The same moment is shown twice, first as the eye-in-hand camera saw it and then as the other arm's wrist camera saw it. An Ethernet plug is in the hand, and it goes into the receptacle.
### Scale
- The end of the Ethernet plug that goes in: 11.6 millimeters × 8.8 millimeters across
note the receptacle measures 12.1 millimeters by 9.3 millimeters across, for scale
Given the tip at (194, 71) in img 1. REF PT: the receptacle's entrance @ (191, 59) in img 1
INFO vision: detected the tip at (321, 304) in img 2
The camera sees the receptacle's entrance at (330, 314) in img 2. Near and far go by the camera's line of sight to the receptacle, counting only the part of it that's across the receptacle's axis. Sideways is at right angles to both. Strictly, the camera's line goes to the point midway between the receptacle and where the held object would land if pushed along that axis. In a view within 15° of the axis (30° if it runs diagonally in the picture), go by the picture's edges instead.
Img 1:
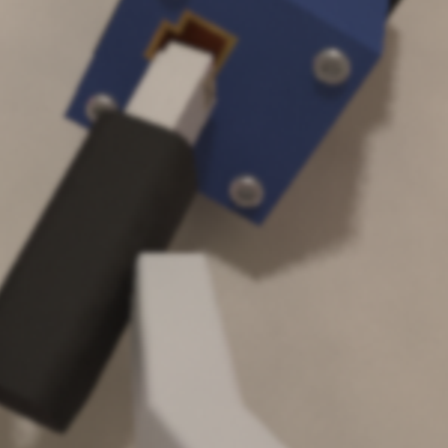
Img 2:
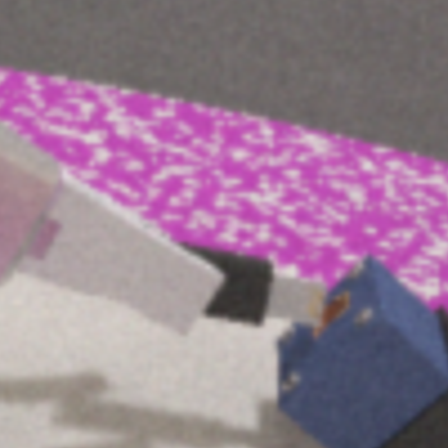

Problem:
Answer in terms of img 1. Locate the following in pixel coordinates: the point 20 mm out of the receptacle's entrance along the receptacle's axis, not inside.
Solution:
(160, 119)
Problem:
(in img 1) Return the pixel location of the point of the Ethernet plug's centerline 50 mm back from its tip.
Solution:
(36, 360)
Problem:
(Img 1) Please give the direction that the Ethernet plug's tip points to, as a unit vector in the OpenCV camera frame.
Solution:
[0.47, -0.86, 0.22]
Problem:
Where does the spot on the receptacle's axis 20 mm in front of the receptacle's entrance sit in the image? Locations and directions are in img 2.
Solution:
(277, 267)
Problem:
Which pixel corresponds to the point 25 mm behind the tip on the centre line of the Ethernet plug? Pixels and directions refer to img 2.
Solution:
(230, 286)
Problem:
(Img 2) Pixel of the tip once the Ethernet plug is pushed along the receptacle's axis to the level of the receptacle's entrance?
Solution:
(333, 314)
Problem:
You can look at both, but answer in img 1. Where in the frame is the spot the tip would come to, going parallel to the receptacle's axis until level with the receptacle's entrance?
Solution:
(200, 59)
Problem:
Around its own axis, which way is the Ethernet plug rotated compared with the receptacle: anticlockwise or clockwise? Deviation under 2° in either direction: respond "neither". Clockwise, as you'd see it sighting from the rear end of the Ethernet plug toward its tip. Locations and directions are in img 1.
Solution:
Anticlockwise
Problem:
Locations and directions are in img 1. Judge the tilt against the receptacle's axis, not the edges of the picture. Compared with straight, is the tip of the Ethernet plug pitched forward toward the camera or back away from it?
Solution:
The tip is pitched forward toward the camera.
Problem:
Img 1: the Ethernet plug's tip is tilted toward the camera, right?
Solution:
yes
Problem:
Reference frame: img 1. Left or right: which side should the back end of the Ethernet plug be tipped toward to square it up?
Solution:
Right
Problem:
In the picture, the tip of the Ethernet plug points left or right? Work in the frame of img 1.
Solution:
right
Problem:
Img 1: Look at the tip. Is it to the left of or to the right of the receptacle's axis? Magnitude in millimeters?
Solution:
Right, 1.2 mm
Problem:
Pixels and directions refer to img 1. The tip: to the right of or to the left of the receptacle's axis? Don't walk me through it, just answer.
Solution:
Right
